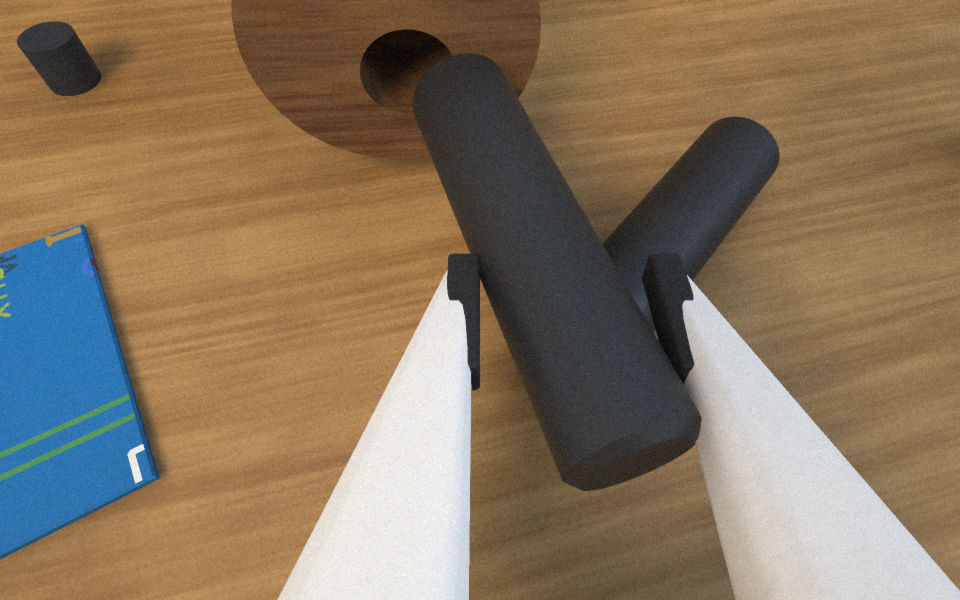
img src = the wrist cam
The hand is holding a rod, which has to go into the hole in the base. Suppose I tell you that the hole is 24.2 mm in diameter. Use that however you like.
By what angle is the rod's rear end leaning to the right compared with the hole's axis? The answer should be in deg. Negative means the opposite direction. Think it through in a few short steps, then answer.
Tip at [458, 94]
50 mm back along its center line: [533, 248]
If it were straight, that would be at [479, 260]
The difference has a component of 54.3 px to the right
At about 5.1 px/mm, that's 54.3 / 5.1 = 10.6 mm
Its rear end leans asin(10.6 / 50) = 12° that way, so its tip points to the left
Answer: +12
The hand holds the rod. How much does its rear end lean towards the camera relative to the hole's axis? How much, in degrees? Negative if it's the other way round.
+1
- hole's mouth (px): [409, 74]
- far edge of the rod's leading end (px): [459, 126]
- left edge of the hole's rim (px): [360, 78]
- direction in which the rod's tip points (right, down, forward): [-0.31, -0.80, 0.52]
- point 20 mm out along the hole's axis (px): [412, 129]
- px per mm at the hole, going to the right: 4.0
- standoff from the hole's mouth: 9.3 mm
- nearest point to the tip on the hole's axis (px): [410, 99]
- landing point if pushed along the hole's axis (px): [454, 70]
